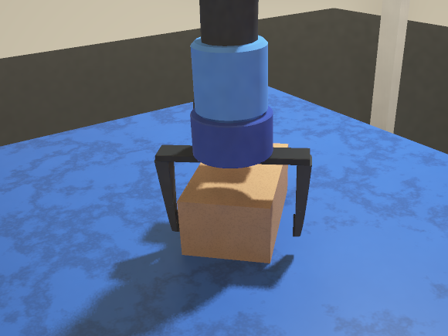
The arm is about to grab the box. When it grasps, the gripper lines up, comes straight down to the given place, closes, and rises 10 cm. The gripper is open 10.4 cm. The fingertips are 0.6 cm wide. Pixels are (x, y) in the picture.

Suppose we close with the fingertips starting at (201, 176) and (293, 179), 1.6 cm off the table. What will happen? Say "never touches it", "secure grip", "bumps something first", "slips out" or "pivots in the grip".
secure grip
